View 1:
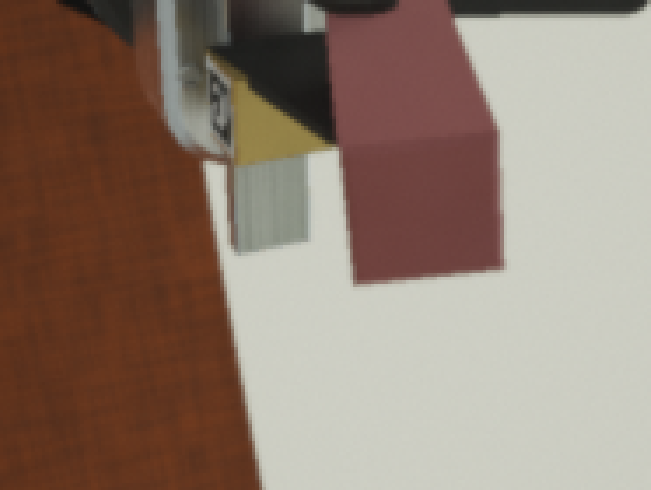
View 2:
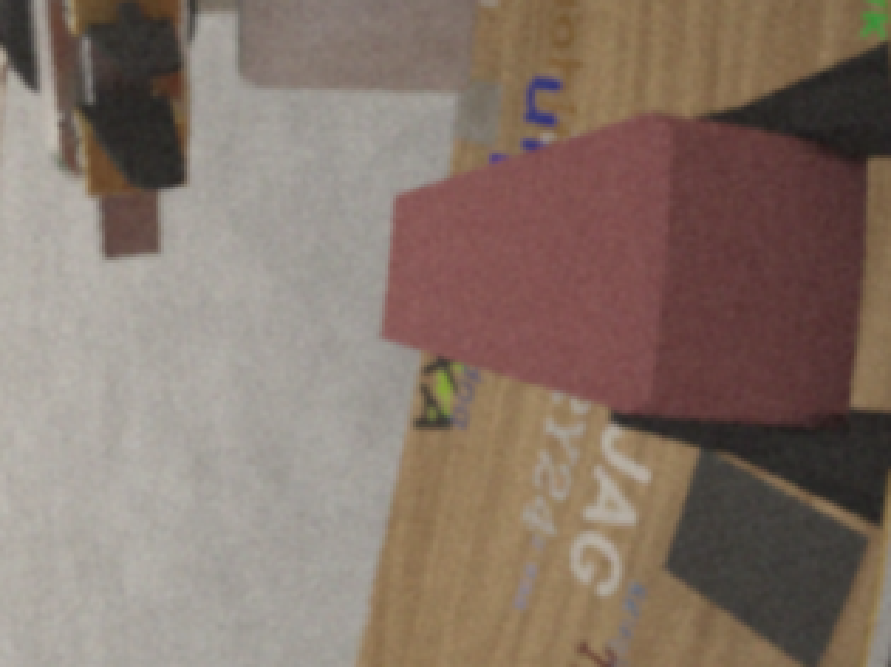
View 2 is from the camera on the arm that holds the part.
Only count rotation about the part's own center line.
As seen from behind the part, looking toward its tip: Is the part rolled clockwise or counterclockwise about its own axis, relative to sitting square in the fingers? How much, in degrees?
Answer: Clockwise, 5°
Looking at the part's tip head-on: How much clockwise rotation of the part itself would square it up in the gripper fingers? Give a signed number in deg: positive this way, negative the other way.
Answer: 5
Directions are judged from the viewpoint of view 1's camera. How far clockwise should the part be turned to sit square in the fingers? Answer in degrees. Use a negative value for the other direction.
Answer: 5
